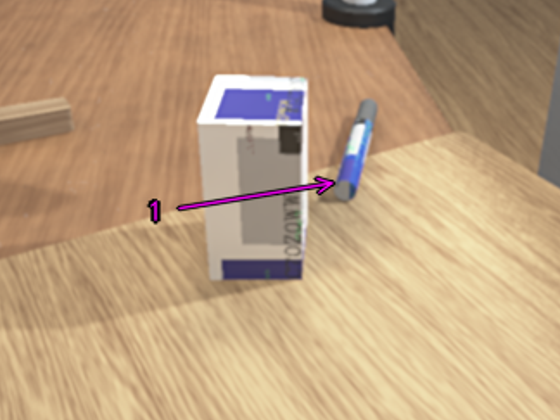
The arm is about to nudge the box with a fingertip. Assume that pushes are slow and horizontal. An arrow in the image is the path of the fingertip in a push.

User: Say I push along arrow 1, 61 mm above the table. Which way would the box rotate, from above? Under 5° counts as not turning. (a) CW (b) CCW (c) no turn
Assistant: b
